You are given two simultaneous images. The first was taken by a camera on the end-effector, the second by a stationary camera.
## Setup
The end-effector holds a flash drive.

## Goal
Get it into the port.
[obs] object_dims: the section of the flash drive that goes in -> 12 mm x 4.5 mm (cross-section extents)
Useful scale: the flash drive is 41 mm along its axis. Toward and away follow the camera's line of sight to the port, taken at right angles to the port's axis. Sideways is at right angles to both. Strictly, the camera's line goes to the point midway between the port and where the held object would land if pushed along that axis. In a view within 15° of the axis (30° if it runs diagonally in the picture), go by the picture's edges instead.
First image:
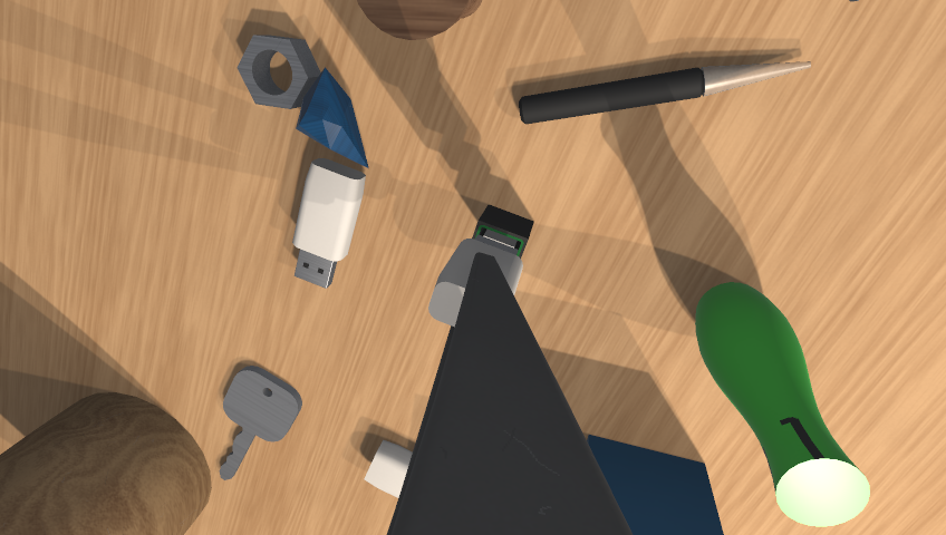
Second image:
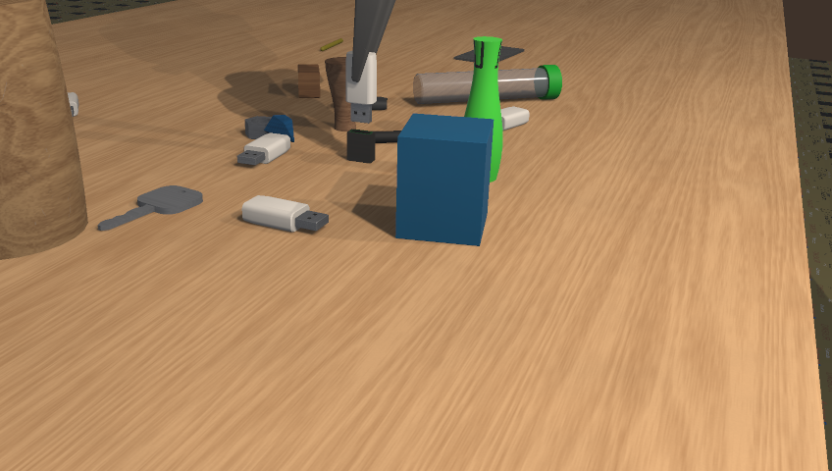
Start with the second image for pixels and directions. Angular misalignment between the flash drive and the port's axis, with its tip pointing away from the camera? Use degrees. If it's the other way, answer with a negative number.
0
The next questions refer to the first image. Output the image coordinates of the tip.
(495, 248)
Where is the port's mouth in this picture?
(498, 241)
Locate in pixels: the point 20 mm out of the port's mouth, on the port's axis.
(487, 266)
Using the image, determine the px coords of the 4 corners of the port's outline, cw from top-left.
(481, 226), (521, 241), (516, 256), (476, 241)
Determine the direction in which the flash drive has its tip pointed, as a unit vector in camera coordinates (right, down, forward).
[0.18, -0.36, 0.91]
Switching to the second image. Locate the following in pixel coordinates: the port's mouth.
(361, 131)
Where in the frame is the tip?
(361, 121)
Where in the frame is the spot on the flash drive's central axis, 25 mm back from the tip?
(361, 80)
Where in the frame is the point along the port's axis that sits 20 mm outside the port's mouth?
(361, 99)
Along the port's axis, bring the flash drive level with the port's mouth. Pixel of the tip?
(361, 131)
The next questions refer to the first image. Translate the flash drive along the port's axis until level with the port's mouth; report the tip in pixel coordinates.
(498, 241)
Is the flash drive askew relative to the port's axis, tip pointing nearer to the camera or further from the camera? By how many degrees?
0°
